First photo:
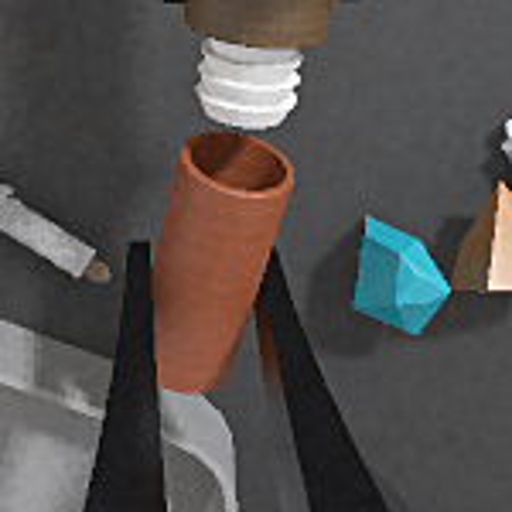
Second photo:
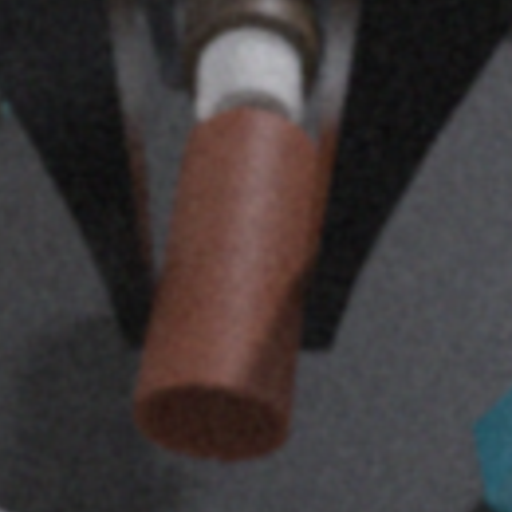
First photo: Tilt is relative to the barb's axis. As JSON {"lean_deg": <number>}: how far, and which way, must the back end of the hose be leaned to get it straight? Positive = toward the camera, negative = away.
{"lean_deg": 7}
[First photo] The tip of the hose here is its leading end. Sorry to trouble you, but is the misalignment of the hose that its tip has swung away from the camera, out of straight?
No
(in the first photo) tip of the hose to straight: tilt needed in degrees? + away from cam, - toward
+7°
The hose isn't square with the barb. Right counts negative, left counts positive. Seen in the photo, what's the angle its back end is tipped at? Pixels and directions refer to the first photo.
7°
